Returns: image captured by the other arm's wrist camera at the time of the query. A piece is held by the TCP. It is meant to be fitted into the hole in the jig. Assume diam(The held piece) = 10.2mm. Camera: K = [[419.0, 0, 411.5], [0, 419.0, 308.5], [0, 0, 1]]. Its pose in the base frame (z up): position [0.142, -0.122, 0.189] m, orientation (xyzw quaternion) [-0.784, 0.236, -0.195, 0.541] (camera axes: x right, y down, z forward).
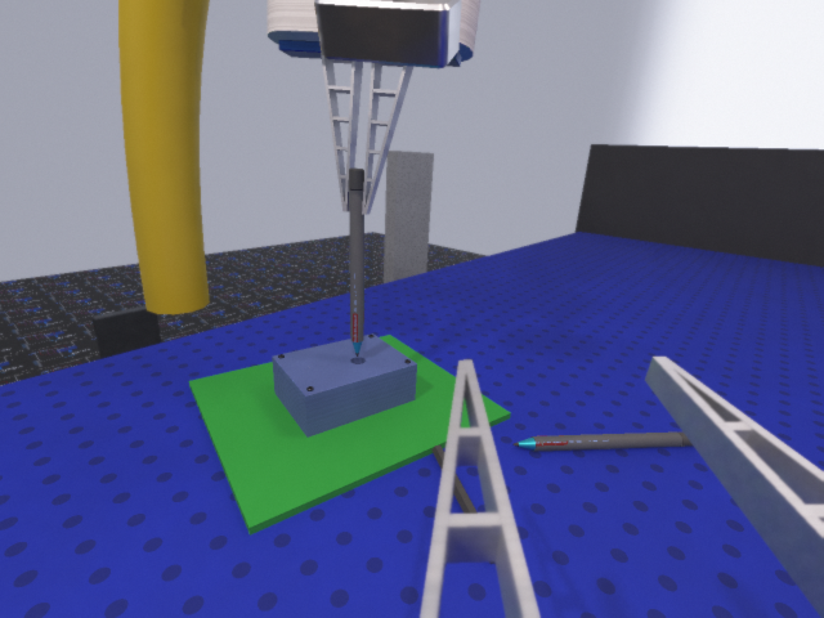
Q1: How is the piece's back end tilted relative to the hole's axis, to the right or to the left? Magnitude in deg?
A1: 1 deg left
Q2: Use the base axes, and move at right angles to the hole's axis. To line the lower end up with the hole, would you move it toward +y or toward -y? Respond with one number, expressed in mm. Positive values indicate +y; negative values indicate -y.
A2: -0.1
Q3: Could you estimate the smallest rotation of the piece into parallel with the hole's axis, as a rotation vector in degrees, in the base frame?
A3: [0, 1, 0]
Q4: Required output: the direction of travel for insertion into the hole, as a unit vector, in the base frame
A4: [0.00, 0.00, -1.00]
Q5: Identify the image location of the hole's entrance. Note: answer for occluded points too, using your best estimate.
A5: (358,360)
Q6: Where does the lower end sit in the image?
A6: (357,356)
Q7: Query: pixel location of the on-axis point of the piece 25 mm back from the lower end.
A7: (357,326)
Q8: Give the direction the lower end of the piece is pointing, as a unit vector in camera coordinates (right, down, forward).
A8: [-0.04, 0.94, 0.34]
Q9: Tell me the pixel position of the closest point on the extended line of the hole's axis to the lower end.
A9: (358,356)
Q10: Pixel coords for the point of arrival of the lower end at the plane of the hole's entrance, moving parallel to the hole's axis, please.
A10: (357,360)
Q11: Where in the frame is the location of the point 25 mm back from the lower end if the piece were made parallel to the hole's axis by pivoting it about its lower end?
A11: (357,326)
